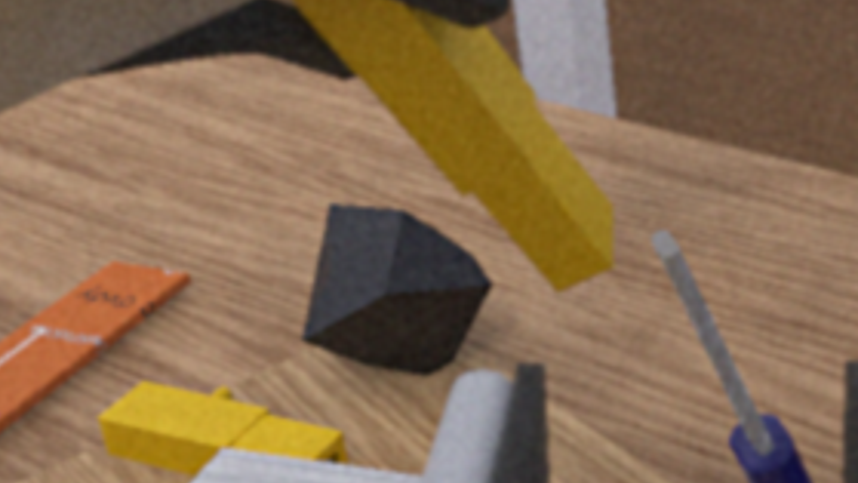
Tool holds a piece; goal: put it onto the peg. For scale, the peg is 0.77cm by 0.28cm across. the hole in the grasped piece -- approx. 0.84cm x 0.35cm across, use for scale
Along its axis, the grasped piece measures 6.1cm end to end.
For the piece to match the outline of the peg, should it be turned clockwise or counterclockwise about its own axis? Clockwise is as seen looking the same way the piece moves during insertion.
Counterclockwise
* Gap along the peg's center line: 5.9 mm
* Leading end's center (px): [586, 249]
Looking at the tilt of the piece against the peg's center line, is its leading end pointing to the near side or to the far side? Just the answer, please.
Far side
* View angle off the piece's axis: 57°
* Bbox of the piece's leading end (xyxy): [556, 204, 614, 295]
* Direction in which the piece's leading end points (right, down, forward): [0.49, 0.68, 0.55]
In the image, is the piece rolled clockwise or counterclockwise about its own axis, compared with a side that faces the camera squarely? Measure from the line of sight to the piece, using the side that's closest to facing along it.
Clockwise
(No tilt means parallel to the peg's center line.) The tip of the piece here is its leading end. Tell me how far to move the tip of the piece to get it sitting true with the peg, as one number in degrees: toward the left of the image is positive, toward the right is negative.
10°
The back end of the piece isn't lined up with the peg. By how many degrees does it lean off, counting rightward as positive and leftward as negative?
-10°
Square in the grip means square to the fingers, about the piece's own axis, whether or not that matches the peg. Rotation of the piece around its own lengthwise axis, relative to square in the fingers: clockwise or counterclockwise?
Counterclockwise
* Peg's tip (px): [664, 243]
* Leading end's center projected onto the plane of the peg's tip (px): [602, 279]
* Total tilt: 10°
